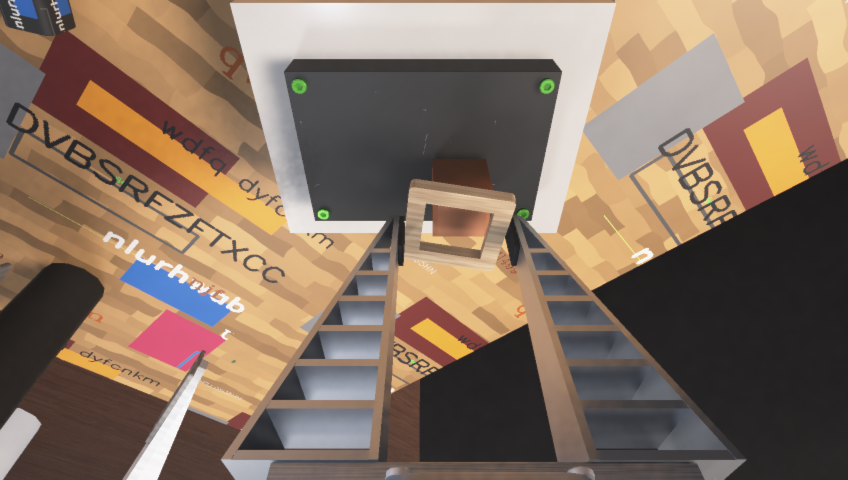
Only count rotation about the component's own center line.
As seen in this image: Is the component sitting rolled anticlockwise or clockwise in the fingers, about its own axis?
clockwise
